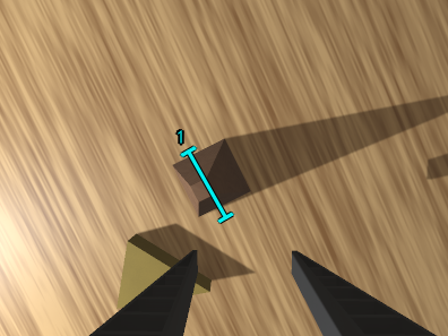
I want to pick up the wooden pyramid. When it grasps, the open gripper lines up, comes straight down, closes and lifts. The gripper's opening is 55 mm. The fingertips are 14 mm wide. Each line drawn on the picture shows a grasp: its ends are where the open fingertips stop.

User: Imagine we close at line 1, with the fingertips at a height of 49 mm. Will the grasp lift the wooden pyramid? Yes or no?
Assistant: Yes
